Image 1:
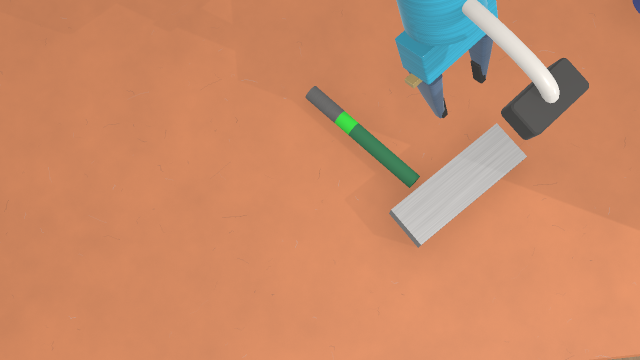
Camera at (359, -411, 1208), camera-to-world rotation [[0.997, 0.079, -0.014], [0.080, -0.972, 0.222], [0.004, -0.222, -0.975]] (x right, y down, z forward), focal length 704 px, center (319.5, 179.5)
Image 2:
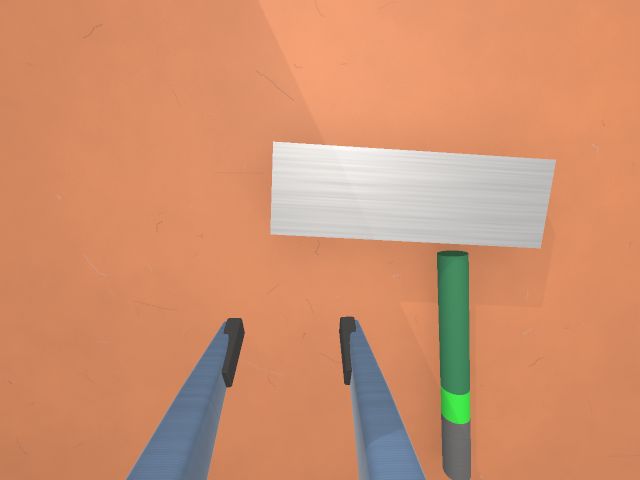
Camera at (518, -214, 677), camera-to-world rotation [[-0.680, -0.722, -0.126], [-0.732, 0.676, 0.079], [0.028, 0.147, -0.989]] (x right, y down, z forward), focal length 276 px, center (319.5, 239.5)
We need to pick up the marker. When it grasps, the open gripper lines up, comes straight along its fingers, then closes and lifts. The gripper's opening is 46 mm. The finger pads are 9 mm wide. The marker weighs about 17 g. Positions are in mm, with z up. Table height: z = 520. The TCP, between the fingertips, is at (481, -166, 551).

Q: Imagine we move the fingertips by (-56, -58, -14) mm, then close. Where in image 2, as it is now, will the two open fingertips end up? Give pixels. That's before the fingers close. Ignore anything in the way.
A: (401, 314) and (484, 313)

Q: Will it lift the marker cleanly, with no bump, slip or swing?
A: No.
